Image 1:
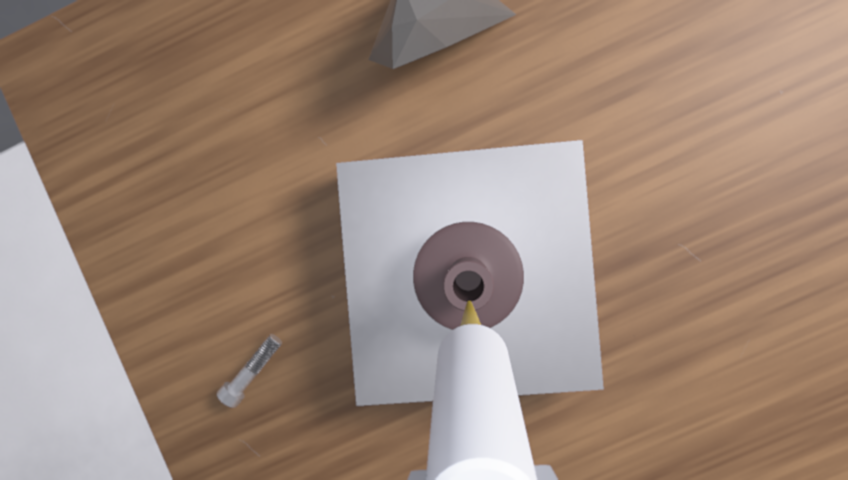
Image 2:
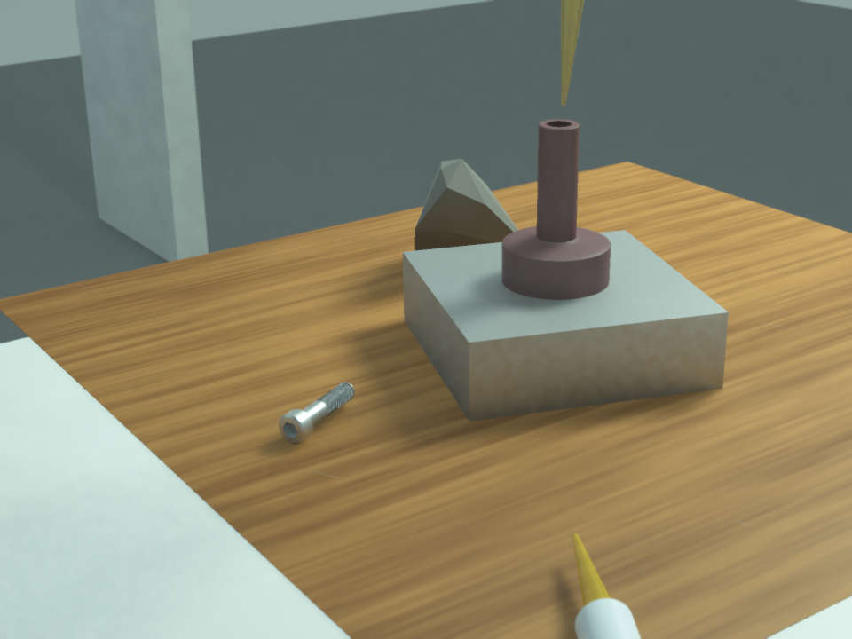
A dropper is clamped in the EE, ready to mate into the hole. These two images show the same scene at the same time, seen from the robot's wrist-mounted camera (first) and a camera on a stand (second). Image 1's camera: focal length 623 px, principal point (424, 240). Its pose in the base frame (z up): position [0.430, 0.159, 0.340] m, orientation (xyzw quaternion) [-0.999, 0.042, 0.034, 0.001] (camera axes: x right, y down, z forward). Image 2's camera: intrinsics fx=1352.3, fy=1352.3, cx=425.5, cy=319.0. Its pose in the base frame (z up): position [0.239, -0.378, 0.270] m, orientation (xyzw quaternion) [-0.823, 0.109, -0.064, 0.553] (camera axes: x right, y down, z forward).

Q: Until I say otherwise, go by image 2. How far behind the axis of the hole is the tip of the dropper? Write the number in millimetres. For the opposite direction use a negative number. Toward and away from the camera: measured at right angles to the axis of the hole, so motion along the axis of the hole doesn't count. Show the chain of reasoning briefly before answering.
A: Tip at (563, 104), hole at (559, 123)
Gap along the axis ≈ 9.2 mm
Pushed straight in, it lands at (562, 126)
Its miss has a component of 2.9 px toward the viewer
Scale that way ≈ 0.59 px/mm
Offset = 2.9 / 0.59 = 4.9 mm
Answer: -4.9

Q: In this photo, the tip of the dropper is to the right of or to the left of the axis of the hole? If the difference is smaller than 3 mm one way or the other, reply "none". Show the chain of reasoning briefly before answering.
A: Tip at (563, 104), hole at (559, 123)
Gap along the axis ≈ 9.2 mm
Pushed straight in, it lands at (562, 126)
Its miss has a component of 3.6 px to the right
Scale that way ≈ 2.42 px/mm
Offset = 3.6 / 2.42 = 1.5 mm
Answer: none

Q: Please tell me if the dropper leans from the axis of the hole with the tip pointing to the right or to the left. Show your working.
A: Tip at (563, 104)
30 mm back along its center line: (569, 34)
If it were straight, that would be at (565, 31)
The difference has a component of 4.3 px to the right
At about 2.51 px/mm, that's 4.3 / 2.51 = 1.7 mm
Its back end leans asin(1.7 / 30) = 3° that way, so its tip points to the left
Answer: left

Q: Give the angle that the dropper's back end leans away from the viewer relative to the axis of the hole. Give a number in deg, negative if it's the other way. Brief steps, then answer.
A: Tip at (563, 104)
30 mm back along its center line: (569, 34)
If it were straight, that would be at (565, 31)
The difference has a component of 2.2 px toward the viewer
At about 0.46 px/mm, that's 2.2 / 0.46 = 4.8 mm
Its back end leans asin(4.8 / 30) = 9° that way, so its tip points away from the viewer
Answer: -9

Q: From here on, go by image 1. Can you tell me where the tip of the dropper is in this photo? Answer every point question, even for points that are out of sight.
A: (469, 303)

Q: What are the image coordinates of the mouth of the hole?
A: (468, 286)

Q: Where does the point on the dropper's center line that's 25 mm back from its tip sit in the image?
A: (470, 327)

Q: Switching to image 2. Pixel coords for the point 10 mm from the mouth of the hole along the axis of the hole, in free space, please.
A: (559, 100)

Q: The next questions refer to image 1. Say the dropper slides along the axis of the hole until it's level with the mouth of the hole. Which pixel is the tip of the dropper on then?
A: (469, 301)

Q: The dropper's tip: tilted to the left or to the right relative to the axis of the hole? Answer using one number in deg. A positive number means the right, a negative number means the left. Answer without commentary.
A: -1
